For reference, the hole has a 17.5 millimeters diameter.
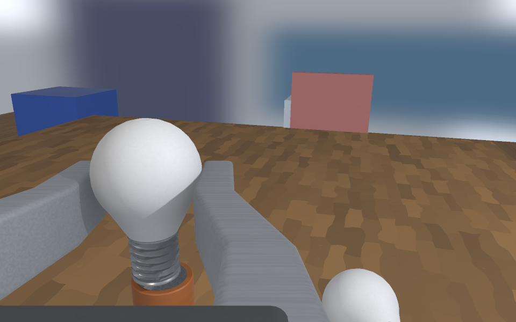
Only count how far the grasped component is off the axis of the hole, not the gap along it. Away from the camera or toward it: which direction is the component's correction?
Away from the camera.
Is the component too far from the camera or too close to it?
Too close to the camera, by 2 mm.
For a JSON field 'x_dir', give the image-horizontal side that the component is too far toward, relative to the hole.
left
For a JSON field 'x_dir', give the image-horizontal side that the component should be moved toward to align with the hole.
right
